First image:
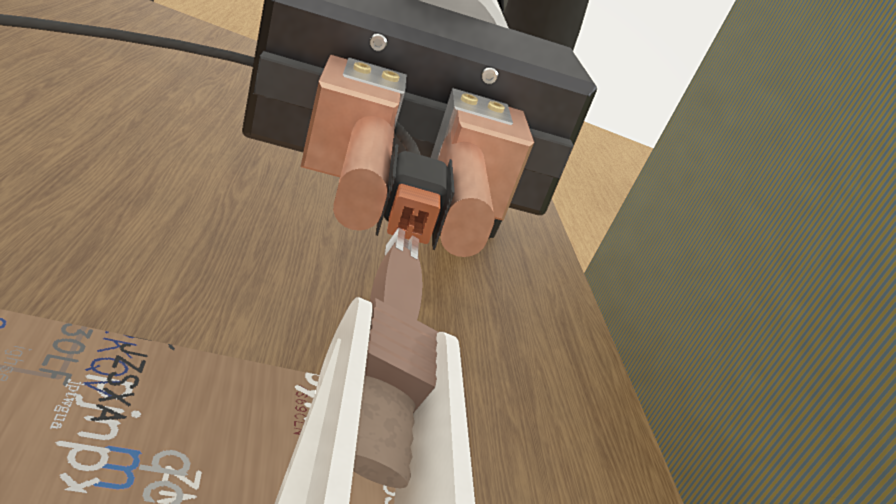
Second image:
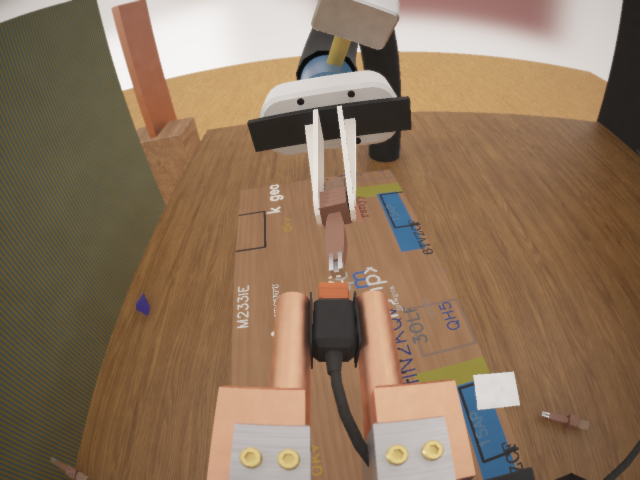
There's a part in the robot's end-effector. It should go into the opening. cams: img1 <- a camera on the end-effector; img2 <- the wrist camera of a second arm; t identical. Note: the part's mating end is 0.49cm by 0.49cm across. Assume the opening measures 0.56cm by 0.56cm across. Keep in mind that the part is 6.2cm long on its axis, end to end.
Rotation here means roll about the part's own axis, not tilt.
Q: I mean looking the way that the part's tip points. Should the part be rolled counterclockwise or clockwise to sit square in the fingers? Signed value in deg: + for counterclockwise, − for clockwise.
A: 7
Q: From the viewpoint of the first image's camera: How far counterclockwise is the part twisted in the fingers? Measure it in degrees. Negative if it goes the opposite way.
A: -7
